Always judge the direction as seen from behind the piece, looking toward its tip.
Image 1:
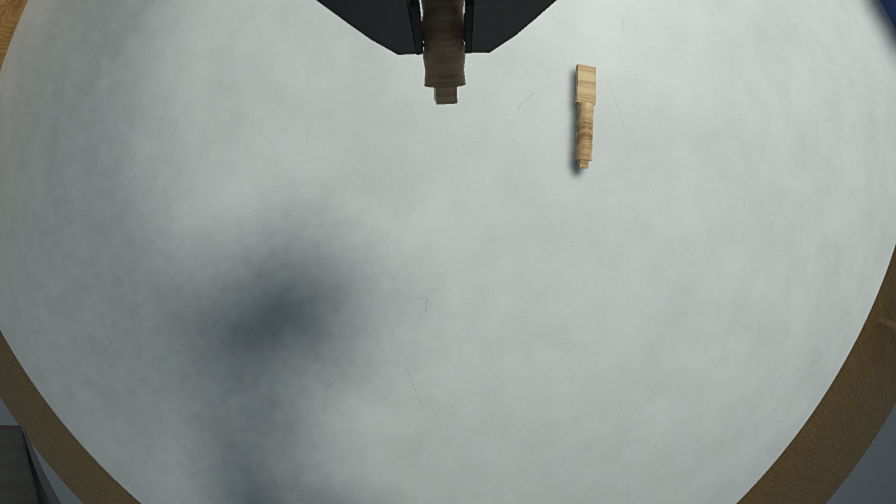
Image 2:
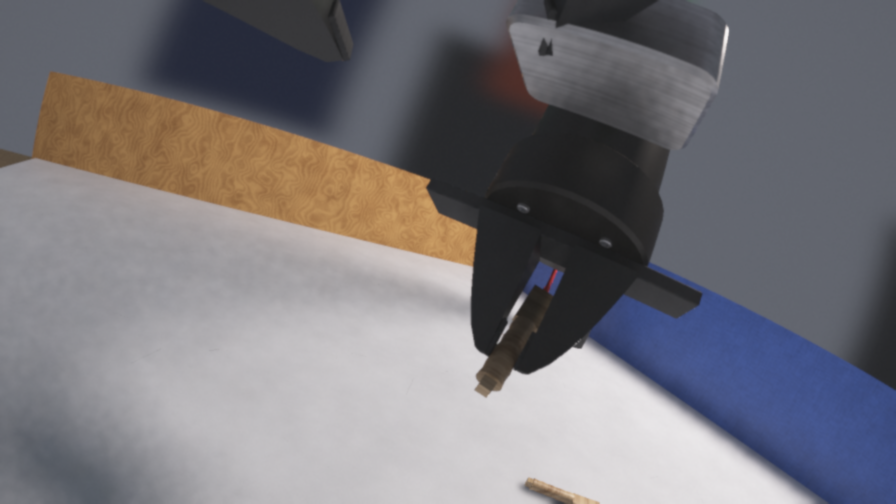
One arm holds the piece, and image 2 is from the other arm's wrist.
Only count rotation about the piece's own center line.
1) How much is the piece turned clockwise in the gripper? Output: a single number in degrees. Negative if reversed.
-9

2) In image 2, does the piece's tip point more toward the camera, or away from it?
Toward
